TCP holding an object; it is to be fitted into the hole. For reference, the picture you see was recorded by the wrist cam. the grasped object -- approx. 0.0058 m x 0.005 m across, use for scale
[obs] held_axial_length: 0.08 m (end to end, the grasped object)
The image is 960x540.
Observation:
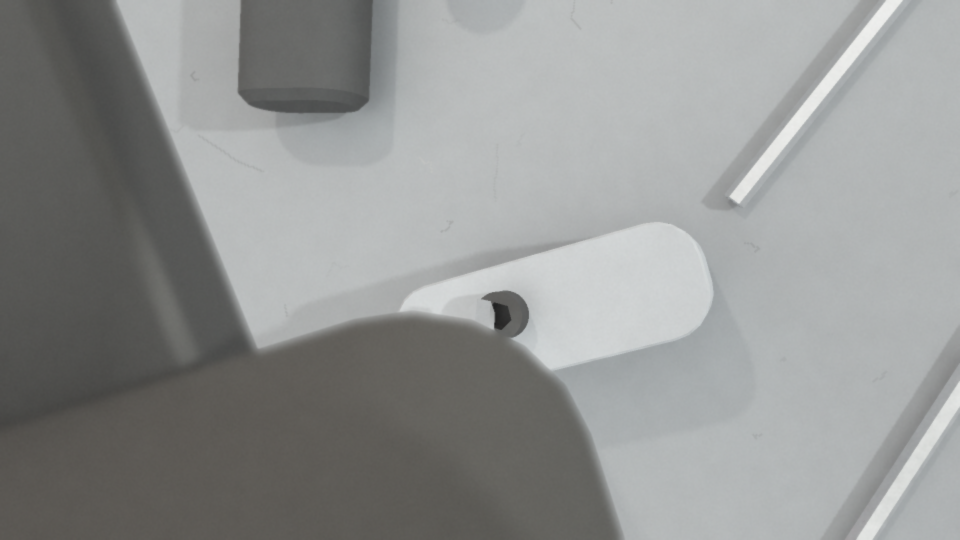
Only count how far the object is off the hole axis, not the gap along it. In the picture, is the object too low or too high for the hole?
It's too high in the picture.
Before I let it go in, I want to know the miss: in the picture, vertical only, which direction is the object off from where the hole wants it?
Up
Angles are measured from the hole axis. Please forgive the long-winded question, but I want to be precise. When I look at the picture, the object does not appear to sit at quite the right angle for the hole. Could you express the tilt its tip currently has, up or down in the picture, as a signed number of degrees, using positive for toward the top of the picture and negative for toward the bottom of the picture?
+16°
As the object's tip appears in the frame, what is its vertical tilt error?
Tip tilted up
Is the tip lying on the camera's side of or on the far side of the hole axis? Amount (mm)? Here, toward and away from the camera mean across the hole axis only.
far side, 2.0 mm
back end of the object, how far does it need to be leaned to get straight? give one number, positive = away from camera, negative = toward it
+11°
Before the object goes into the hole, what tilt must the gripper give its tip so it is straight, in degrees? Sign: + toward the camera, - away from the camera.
+11°
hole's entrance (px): x=497, y=316
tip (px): x=481, y=310
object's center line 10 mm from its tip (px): x=480, y=323
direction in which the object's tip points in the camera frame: [0.02, -0.24, 0.97]
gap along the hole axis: 4.9 mm
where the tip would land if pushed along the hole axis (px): x=487, y=309
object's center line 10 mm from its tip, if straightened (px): x=468, y=312
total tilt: 19°
